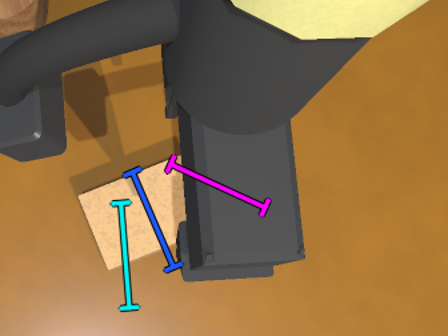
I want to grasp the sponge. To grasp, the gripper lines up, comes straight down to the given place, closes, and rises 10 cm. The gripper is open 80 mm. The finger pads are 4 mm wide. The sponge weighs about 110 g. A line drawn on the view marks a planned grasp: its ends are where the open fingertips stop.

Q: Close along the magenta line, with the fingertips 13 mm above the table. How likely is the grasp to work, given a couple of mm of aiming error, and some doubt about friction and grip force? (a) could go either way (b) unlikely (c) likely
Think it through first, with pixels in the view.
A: Open fingertips: (170, 164) and (265, 207)
Way in: a finger hits the sponge at (166, 160).
Answer: b
